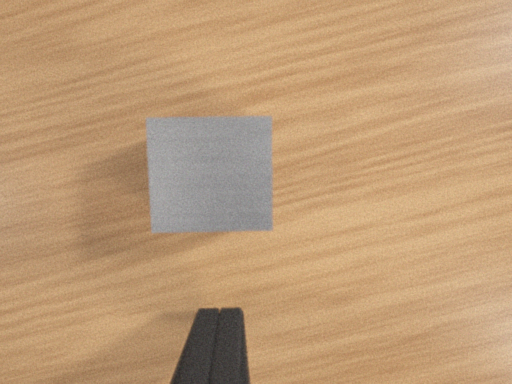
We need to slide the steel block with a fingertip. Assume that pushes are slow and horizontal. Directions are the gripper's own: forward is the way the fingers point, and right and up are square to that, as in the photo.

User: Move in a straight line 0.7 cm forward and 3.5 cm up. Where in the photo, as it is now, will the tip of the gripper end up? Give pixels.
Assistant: [217, 209]

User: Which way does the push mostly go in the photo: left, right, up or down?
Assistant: up

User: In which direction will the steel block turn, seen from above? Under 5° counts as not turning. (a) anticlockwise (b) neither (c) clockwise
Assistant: b

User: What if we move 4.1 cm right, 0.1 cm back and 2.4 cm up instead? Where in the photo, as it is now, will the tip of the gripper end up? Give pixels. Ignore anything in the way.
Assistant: [370, 253]
